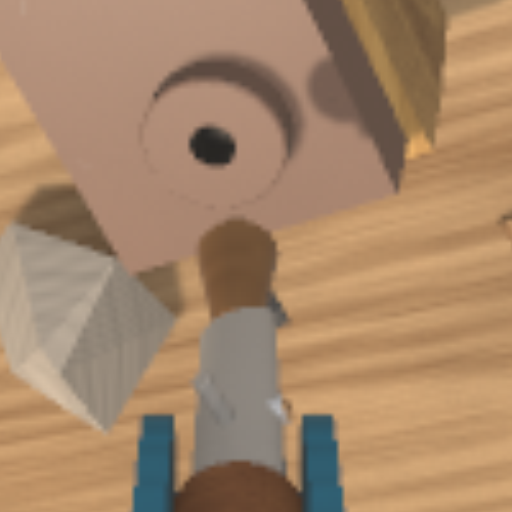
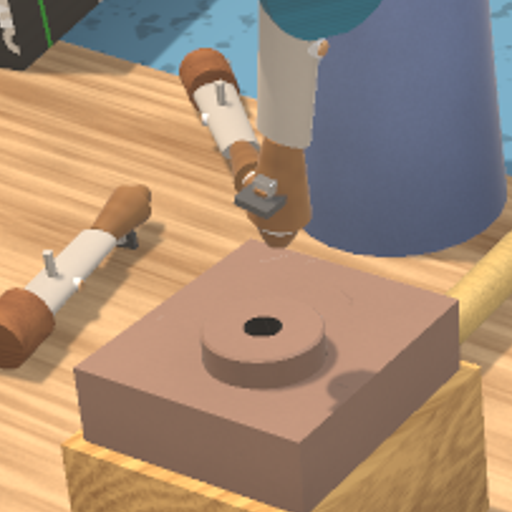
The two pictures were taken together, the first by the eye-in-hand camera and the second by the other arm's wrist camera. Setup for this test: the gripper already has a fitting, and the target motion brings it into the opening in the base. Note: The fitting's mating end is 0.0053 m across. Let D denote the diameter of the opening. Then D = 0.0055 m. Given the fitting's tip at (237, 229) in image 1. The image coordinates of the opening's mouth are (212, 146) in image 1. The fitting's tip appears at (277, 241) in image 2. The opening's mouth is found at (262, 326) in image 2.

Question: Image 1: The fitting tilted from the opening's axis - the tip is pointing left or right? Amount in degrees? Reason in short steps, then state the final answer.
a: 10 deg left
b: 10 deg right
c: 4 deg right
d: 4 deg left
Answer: Tip at (237, 229)
30 mm back along its center line: (237, 414)
If it were straight, that would be at (173, 413)
The difference has a component of 60.5 px right
At about 11.13 px/mm, that's 60.5 / 11.13 = 5.4 mm
Its back end leans asin(5.4 / 30) = 10° that way, so its tip points left
So: a

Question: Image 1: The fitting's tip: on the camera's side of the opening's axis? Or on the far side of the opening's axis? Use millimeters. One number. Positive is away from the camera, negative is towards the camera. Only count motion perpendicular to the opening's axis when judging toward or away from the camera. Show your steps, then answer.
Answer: Image 1: tip at (237, 229), opening at (212, 146)
Image 2: tip at (277, 241), opening at (262, 326)
Let g be the gap along the axis, d the offset away from image 1's camera, and s the offset to the right in image 1
s ≈ 5.7 mm
In image 1 it looks 7.2 mm out along the axis: 0.55 g + 0.84 d - 0.02 s = 7.2
In image 2 it looks 11.2 mm out along the axis: 0.85 g - 0.09 d - 0.51 s = 11.2
Solving: g = 16.4 mm, d = -2.0 mm
So: -2.0

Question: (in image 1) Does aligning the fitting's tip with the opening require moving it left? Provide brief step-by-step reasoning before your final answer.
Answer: Tip at (237, 229), opening at (212, 146)
Gap along the axis ≈ 16.4 mm
Pushed straight in, it lands at (264, 151)
Its miss has a component of 49.8 px right
Scale that way ≈ 8.68 px/mm
Offset = 49.8 / 8.68 = 5.7 mm
So: yes

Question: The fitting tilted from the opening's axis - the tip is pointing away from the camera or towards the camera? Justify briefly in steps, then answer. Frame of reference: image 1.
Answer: Tip at (237, 229)
30 mm back along its center line: (237, 414)
If it were straight, that would be at (173, 413)
The difference has a component of 17.6 px towards the camera
At about 8.32 px/mm, that's 17.6 / 8.32 = 2.1 mm
Its back end leans asin(2.1 / 30) = 4° that way, so its tip points away from the camera
So: away
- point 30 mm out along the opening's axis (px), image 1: (151, 299)
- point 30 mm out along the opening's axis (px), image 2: (247, 130)
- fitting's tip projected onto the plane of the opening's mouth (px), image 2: (284, 345)

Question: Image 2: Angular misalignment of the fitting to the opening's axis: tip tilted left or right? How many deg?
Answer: 6 deg left

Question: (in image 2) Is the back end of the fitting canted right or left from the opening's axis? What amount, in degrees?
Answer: 6 deg right

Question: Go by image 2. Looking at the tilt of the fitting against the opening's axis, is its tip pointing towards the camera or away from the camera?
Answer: away

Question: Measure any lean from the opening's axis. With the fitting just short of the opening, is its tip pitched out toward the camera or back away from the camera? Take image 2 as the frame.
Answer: Back away from the camera
